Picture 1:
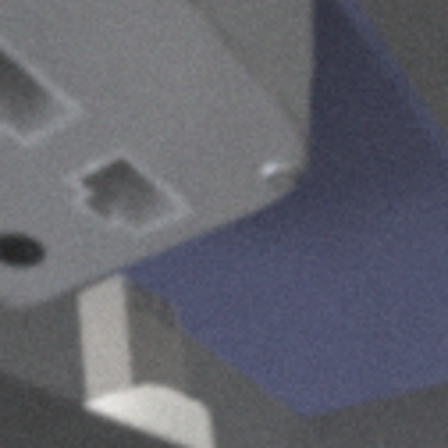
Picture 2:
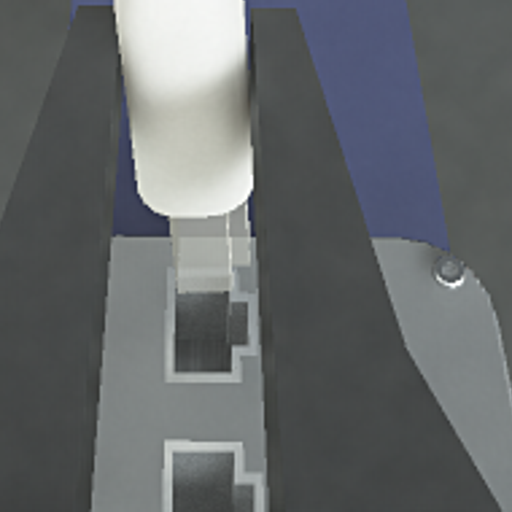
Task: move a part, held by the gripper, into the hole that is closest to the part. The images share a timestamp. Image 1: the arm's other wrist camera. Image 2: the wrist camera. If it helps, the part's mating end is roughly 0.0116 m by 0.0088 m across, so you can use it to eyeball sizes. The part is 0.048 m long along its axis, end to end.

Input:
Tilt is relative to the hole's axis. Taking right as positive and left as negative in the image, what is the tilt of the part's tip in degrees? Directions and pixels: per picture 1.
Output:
-8°
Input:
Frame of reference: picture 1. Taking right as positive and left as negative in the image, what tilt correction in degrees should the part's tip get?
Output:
8°
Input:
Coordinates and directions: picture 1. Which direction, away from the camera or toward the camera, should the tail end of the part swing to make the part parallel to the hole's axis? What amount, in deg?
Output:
Toward, 2°
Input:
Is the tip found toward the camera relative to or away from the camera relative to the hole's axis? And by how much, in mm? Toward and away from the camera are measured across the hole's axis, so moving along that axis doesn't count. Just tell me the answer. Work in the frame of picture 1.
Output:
Away, 1 mm
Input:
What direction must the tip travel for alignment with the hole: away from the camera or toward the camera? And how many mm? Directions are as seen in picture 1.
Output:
Toward, 1 mm
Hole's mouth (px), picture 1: (130, 195)
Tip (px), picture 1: (130, 299)
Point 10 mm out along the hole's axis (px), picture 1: (126, 266)
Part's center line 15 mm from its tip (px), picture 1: (140, 413)
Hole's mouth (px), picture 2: (202, 323)
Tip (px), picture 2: (205, 250)
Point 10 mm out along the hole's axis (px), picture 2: (204, 277)
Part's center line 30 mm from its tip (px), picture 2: (186, 67)
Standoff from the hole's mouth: 14 mm
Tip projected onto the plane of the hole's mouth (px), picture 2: (203, 313)
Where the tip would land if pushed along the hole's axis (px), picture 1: (136, 200)
